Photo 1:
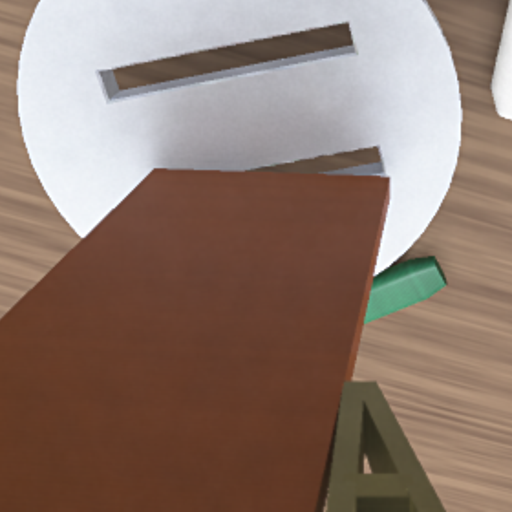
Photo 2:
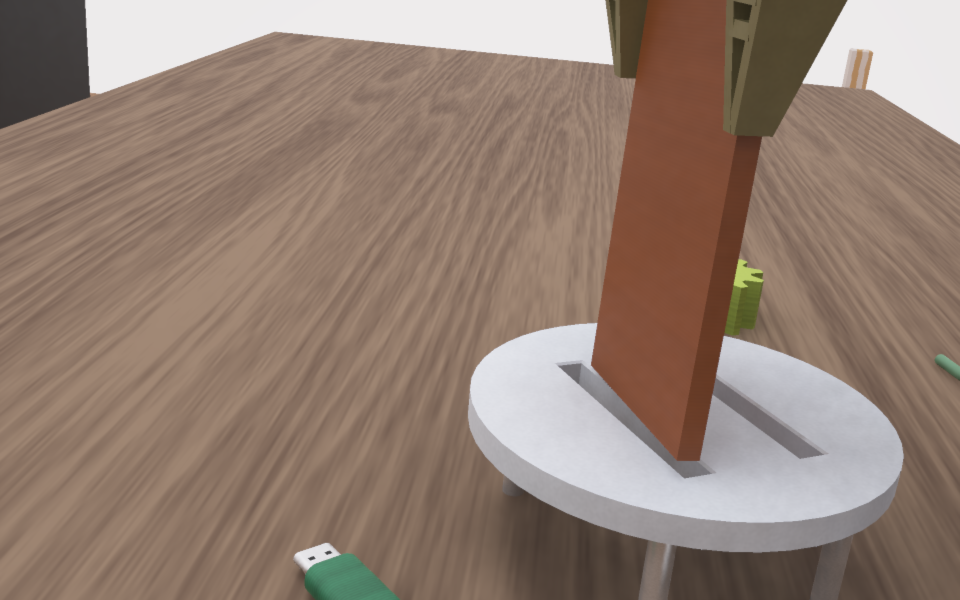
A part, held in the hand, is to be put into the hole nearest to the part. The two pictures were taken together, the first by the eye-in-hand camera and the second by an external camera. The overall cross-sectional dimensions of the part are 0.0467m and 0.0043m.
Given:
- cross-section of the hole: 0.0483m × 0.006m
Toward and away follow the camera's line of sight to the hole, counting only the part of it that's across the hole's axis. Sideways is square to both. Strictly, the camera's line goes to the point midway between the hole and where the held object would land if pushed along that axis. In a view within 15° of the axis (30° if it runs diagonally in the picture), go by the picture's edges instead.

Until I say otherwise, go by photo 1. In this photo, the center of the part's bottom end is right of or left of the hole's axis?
right
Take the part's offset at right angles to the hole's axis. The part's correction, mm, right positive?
-1.8 mm
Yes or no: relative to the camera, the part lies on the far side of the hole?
No
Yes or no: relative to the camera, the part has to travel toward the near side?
No
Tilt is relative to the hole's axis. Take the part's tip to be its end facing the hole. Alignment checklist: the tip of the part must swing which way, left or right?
left
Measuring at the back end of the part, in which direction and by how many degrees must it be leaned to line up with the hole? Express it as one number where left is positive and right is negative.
-5°
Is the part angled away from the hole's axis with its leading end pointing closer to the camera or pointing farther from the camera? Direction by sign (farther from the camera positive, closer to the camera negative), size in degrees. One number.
1
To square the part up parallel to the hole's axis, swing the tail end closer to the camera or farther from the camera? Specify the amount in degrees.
farther, 1 degree
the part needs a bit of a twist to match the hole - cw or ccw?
ccw
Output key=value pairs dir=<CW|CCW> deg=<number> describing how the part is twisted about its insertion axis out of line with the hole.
dir=CW deg=12
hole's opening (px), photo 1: (261, 182)
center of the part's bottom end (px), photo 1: (271, 182)
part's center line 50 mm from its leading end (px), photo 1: (173, 346)
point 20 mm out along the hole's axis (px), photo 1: (240, 237)
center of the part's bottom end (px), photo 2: (639, 408)
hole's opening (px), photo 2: (627, 412)
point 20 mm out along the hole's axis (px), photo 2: (641, 318)
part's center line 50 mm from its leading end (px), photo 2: (683, 152)
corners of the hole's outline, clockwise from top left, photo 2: (557, 363), (581, 361), (713, 472), (685, 476)
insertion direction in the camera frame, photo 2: [-0.08, 0.93, 0.36]
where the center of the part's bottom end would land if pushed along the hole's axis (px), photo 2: (637, 418)
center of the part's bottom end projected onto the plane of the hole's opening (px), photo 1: (273, 177)
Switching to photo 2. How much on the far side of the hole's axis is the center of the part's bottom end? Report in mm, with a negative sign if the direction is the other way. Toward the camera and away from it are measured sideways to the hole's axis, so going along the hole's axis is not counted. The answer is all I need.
-1.7
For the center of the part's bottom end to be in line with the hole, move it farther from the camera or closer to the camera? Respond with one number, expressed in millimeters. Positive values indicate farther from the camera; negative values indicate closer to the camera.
1.7
